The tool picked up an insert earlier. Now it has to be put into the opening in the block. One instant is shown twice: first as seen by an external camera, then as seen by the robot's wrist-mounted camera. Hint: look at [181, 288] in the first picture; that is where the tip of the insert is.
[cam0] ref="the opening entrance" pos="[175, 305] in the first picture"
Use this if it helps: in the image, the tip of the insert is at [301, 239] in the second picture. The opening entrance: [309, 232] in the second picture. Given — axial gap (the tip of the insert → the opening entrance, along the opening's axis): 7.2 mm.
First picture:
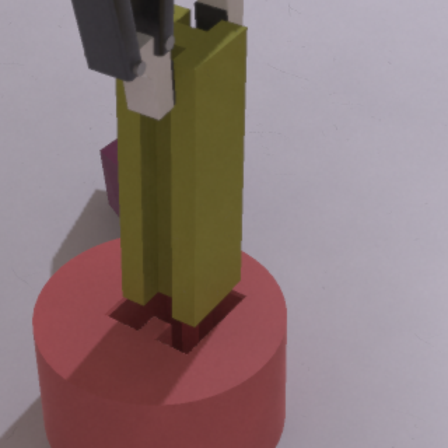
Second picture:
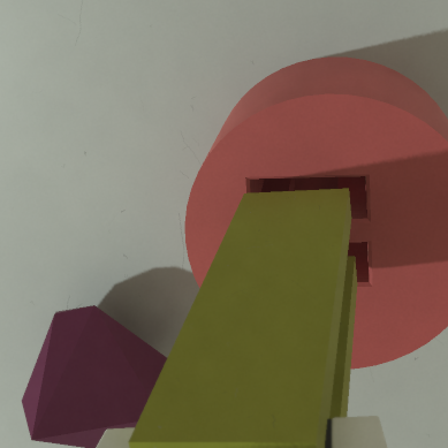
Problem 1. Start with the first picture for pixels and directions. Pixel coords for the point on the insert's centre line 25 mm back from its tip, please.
[181, 231]
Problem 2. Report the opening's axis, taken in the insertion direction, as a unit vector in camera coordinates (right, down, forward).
[0.06, 0.76, 0.65]
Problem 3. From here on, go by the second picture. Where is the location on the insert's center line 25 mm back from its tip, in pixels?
[290, 282]
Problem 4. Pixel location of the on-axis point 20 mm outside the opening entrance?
[306, 264]
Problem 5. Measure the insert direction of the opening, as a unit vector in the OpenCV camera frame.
[0.08, -0.28, 0.96]
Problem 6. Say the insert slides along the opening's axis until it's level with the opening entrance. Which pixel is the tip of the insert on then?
[302, 228]
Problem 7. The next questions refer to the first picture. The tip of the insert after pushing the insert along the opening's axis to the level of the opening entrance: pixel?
[182, 303]
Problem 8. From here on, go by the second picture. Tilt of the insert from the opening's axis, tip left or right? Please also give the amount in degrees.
3 degrees right
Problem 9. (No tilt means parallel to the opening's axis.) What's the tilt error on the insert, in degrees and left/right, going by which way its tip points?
3° right
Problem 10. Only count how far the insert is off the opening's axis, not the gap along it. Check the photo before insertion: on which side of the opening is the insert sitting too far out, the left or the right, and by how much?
The left, 2.3 mm
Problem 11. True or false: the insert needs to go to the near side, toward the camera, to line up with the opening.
False
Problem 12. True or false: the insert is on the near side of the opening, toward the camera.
True
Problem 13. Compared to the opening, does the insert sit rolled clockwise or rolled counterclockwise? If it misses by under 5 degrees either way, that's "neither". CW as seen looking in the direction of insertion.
neither
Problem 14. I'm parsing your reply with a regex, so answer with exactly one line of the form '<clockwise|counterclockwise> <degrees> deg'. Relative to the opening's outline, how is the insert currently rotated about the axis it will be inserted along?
counterclockwise 3 deg
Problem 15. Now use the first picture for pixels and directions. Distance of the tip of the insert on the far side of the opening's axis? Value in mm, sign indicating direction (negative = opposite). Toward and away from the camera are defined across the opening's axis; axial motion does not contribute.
0.8
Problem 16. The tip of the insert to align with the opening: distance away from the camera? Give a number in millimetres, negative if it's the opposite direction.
-0.8
